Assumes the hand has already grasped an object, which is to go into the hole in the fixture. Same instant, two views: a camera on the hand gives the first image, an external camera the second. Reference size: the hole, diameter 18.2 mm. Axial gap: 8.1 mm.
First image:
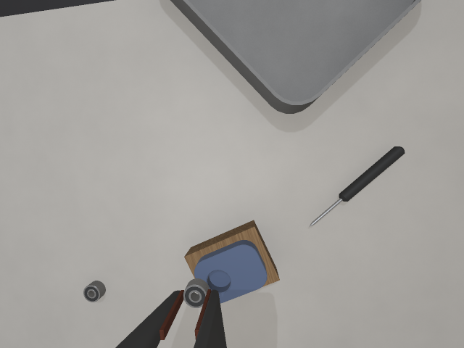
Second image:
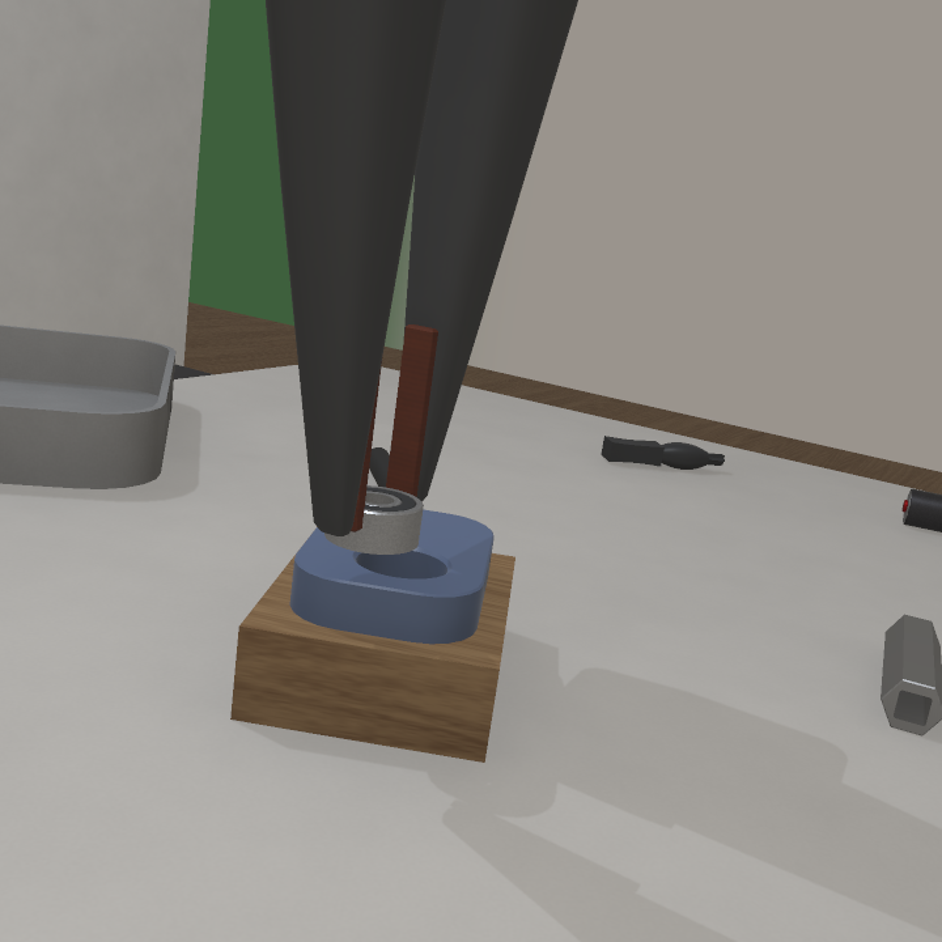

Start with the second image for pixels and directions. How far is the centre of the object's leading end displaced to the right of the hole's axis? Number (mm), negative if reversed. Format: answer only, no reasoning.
-6.3
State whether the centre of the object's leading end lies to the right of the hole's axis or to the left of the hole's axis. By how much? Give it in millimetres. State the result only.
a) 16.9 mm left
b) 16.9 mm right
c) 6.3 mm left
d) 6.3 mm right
c
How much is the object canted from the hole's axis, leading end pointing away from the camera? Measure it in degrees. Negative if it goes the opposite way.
0
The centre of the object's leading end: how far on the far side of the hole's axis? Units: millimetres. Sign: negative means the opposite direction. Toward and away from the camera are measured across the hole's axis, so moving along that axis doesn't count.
-12.8
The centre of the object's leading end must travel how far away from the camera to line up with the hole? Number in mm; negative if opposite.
12.8
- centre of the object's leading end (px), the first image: (197, 289)
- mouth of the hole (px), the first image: (218, 282)
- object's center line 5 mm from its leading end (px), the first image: (196, 294)
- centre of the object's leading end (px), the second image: (371, 538)
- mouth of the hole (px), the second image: (402, 560)
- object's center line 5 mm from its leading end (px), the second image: (374, 512)
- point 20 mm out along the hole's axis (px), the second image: (415, 463)
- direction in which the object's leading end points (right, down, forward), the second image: [-0.14, 0.96, 0.25]
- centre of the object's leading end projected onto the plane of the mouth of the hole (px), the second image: (366, 579)
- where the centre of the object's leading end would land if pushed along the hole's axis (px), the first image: (200, 282)
